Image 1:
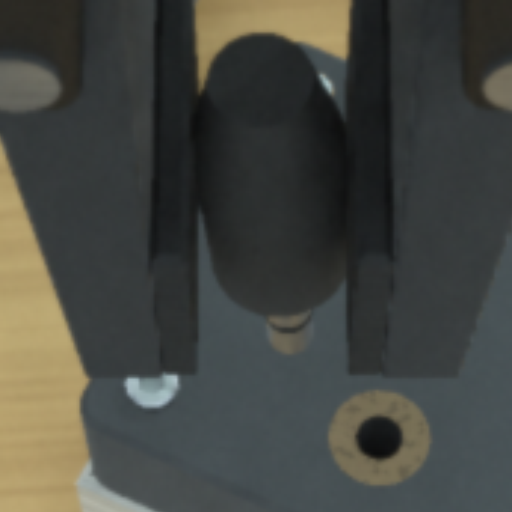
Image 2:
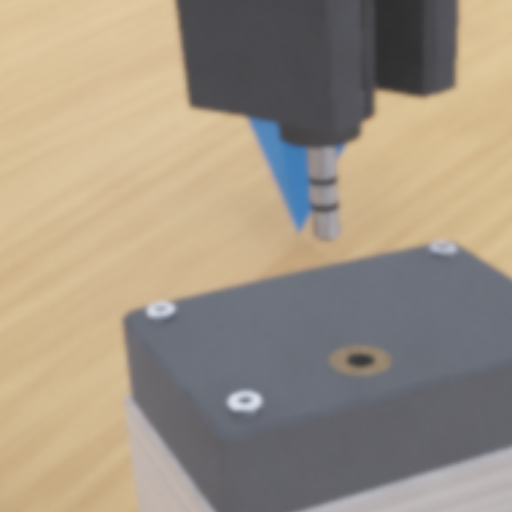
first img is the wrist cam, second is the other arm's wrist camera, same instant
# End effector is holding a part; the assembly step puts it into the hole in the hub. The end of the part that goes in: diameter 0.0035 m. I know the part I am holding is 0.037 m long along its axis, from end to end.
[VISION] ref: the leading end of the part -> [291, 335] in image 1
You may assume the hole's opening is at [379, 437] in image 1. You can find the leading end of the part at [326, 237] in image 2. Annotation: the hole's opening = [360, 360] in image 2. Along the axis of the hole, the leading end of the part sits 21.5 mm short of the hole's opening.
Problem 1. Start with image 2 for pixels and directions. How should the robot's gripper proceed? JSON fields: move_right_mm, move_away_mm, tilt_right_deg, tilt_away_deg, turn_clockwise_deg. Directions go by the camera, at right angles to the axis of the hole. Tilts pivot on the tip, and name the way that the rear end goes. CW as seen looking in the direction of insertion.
{"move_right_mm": 4.3, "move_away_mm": 6.5, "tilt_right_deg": 2, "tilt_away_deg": 3, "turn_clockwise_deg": 0}
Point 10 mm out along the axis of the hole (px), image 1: [385, 391]
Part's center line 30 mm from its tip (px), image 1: [267, 137]
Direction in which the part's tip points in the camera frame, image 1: [0.06, 0.30, 0.95]
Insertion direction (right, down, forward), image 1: [0.00, 0.30, 0.95]
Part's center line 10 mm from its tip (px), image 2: [322, 164]
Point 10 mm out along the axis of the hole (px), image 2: [360, 296]
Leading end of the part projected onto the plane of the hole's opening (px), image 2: [329, 383]
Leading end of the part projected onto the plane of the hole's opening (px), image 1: [288, 440]
